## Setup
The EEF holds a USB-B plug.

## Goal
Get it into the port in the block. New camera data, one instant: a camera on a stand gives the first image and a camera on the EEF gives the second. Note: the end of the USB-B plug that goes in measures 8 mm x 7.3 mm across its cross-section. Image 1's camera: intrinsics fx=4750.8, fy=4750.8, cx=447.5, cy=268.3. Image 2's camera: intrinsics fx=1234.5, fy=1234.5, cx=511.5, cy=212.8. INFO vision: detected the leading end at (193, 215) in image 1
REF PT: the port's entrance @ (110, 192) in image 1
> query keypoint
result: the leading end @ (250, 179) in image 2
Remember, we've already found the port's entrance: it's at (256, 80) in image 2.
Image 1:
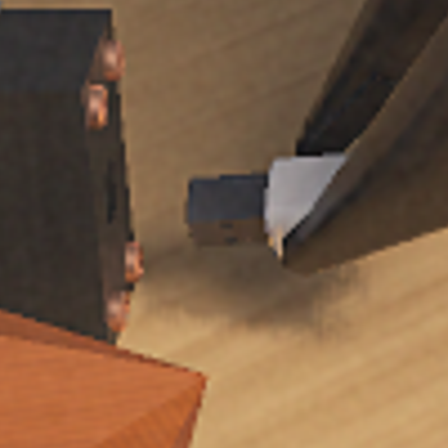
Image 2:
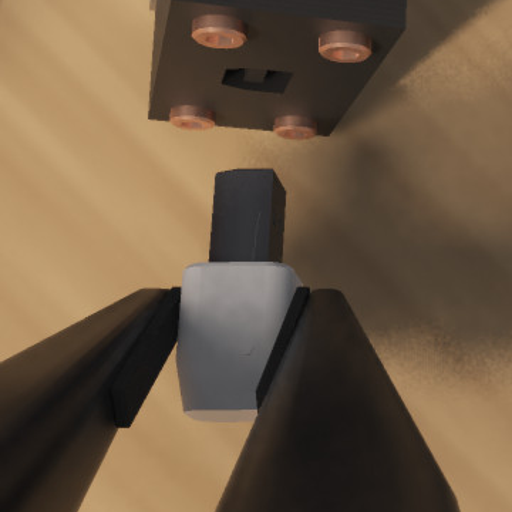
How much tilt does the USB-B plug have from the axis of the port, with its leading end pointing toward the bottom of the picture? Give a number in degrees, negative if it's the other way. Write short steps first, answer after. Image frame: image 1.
Leading end at (193, 215)
10 mm back along its center line: (261, 210)
If it were straight, that would be at (262, 216)
The difference has a component of 5.1 px toward the top of the picture
At about 7.04 px/mm, that's 5.1 / 7.04 = 0.7 mm
Its back end leans asin(0.7 / 10) = 4° that way, so its leading end points toward the bottom of the picture
=> 4

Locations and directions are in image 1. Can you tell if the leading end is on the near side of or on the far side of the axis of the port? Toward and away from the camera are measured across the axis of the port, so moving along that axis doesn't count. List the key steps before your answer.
Image 1: leading end at (193, 215), port at (110, 192)
Image 2: leading end at (250, 179), port at (256, 80)
Let g be the gap along the axis, d the offset away from image 1's camera, and s the offset downward in image 1
s ≈ 3.3 mm
In image 1 it looks 11.7 mm out along the axis: 0.98 g + 0.18 d = 11.7
In image 2 it looks 0.0 mm across the axis (right is positive): 0.8 d - 0.6 s = 0.0
Solving: g = 11.5 mm, d = 2.5 mm
=> Far side

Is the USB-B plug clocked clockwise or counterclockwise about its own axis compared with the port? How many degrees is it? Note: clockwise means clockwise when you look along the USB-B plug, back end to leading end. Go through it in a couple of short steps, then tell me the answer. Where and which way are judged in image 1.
Across its leading end, its midline runs from (190, 235) to (195, 196)
Matched to the port, that would run from (188, 228) to (197, 202)
So it's rolled about 20° counterclockwise
=> Counterclockwise, 20°

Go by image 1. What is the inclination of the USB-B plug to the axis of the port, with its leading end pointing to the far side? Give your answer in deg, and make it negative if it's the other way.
4
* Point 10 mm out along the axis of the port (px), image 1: (179, 192)
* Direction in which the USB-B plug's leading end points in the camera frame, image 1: [-0.98, 0.07, 0.19]
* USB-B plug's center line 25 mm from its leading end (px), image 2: (237, 380)
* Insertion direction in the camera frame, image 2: [0.00, -0.98, 0.22]
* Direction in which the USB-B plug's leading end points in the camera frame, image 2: [0.00, -0.95, 0.32]
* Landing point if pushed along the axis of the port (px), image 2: (255, 90)
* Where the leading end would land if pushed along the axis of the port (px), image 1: (113, 215)
